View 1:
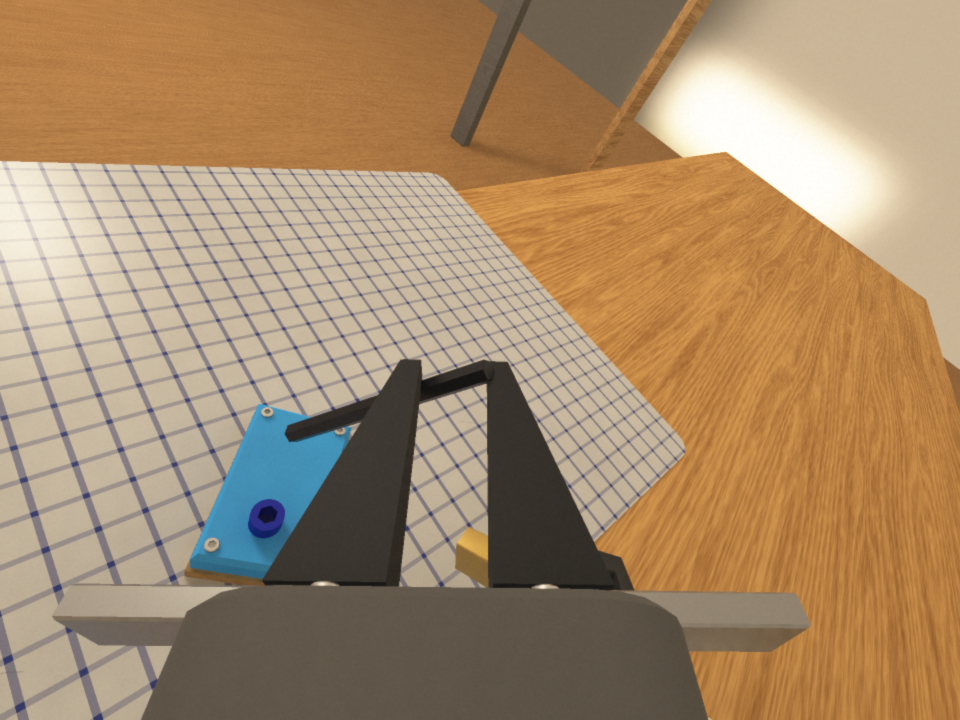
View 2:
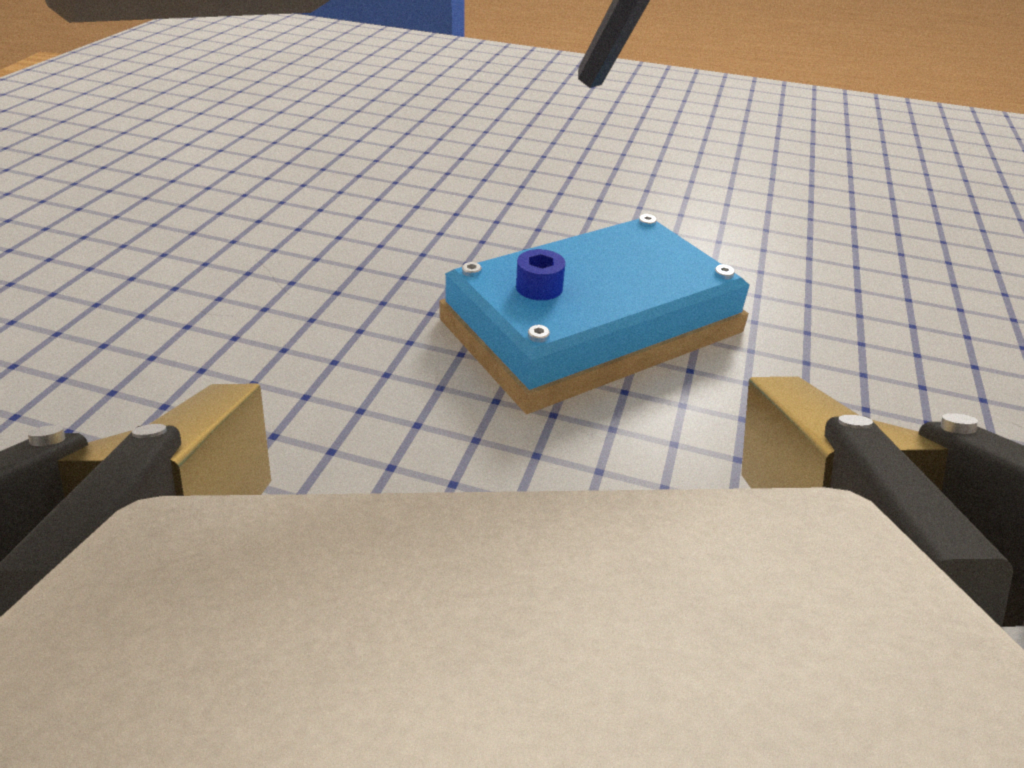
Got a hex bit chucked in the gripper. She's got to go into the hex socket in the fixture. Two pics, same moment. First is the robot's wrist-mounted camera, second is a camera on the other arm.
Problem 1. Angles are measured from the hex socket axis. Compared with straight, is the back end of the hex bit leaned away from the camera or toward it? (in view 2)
Toward the camera

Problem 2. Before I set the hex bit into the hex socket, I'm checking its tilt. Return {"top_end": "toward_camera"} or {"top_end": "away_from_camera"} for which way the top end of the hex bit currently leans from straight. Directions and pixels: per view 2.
{"top_end": "toward_camera"}

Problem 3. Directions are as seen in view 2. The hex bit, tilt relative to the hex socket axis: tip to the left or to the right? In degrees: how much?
16° left

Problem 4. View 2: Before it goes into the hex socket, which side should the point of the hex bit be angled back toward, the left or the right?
It should be angled back toward the right.

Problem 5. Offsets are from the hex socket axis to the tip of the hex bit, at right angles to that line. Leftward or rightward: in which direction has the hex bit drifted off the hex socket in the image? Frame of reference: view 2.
Rightward

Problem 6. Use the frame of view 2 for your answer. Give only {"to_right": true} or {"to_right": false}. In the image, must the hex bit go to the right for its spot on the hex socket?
{"to_right": false}

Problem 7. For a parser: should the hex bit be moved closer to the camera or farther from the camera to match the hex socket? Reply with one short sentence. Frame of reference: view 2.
It should be moved closer to the camera.

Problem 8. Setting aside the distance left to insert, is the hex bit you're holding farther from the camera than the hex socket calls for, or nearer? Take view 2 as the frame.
Farther
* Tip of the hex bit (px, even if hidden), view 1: [291, 433]
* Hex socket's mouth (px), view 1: [267, 514]
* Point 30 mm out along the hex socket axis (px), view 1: [277, 480]
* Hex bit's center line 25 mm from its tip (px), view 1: [344, 417]
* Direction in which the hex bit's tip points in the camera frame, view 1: [-0.85, 0.29, 0.43]
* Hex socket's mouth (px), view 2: [541, 261]
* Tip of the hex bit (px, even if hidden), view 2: [589, 77]
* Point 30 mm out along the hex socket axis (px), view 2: [549, 153]
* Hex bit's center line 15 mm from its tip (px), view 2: [614, 31]
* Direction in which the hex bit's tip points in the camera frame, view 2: [-0.26, 0.29, 0.92]
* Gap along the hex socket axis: 47 mm
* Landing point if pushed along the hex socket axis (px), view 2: [571, 252]
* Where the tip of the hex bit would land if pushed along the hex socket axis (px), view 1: [275, 491]
